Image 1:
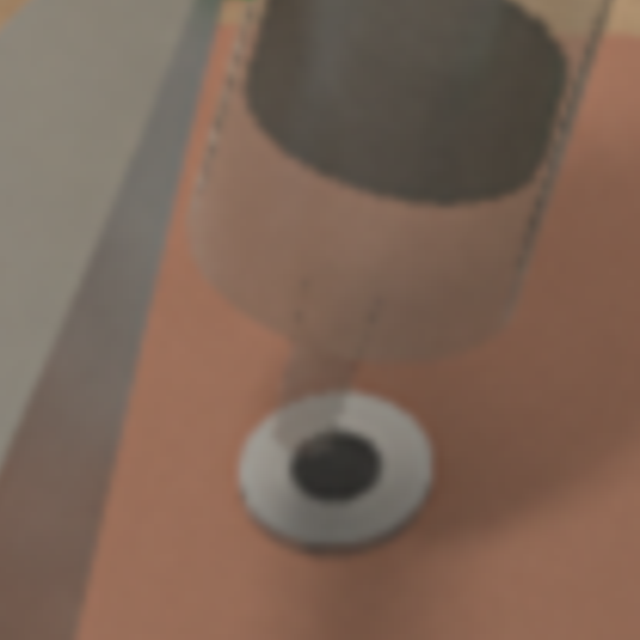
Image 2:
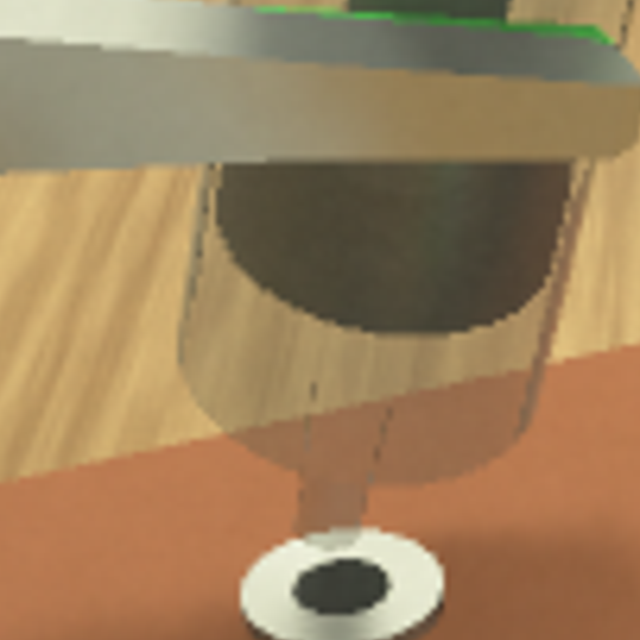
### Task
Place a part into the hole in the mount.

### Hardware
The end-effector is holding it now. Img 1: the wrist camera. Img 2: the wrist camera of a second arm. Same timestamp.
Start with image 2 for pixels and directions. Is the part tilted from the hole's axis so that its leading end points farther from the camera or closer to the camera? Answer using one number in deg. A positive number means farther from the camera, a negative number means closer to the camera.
11
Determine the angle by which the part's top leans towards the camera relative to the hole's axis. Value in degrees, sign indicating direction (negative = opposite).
11
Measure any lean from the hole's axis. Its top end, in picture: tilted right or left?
right
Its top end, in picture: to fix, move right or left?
left
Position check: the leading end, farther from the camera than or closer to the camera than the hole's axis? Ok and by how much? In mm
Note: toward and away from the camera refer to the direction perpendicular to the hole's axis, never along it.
farther, 2.4 mm
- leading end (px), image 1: [300, 434]
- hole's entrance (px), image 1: [336, 465]
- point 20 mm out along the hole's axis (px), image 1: [339, 250]
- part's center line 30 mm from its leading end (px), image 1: [410, 62]
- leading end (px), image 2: [326, 528]
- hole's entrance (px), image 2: [341, 586]
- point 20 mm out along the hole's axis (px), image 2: [314, 327]
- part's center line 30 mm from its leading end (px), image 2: [395, 174]
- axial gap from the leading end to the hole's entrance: 3.1 mm
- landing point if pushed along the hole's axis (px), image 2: [330, 566]
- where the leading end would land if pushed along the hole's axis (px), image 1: [300, 466]
